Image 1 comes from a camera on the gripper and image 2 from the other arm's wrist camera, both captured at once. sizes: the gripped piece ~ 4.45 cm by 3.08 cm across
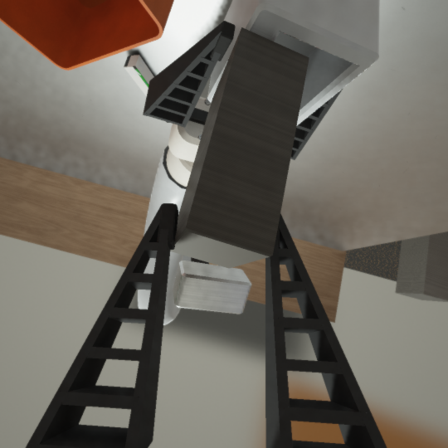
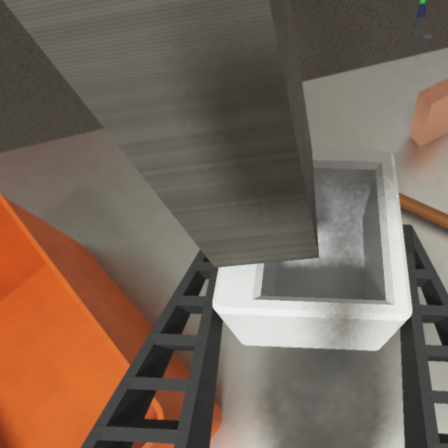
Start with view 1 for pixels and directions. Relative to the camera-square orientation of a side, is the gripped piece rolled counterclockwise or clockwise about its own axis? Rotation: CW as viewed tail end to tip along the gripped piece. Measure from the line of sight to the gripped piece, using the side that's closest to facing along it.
clockwise
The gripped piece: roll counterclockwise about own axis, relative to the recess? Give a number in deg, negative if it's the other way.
5
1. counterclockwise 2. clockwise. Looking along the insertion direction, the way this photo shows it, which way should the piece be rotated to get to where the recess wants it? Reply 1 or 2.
2
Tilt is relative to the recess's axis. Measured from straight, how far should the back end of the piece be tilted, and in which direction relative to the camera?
5°, away from the camera
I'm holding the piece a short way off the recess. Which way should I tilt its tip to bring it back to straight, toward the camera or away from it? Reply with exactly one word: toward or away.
toward
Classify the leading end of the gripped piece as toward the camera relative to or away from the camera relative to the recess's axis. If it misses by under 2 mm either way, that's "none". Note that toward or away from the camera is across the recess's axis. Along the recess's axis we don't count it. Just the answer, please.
toward
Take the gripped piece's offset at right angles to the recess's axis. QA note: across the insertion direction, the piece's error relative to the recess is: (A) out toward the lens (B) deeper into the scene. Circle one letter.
A
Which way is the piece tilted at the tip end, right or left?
Right
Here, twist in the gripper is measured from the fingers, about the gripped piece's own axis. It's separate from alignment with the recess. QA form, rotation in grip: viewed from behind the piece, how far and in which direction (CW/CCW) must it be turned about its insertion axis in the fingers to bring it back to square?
16° CCW
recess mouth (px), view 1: (284, 88)
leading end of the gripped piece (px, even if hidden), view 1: (254, 79)
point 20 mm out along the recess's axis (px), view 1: (281, 122)
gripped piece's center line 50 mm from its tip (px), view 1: (232, 170)
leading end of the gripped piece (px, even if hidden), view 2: (268, 204)
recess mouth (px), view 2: (324, 222)
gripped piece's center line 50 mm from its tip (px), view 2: (210, 43)
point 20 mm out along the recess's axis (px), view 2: (327, 183)
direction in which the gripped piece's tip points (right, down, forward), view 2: [0.13, 0.51, 0.85]
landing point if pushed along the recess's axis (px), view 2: (270, 212)
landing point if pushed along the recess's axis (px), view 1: (255, 71)
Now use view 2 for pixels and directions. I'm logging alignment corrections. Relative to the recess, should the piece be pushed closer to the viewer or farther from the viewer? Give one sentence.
It should be pushed closer to the viewer.
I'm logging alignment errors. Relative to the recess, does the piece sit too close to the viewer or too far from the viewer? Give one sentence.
It sits too far from the viewer.
